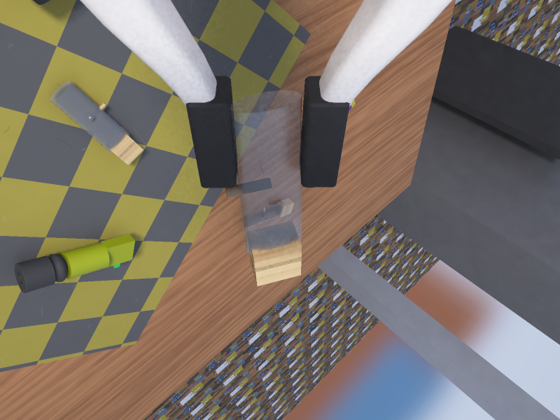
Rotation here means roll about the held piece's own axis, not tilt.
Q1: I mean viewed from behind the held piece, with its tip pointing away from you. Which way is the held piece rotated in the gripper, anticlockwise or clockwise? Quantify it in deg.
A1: 15 degrees anticlockwise

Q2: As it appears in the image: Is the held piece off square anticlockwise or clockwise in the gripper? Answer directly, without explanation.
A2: Anticlockwise
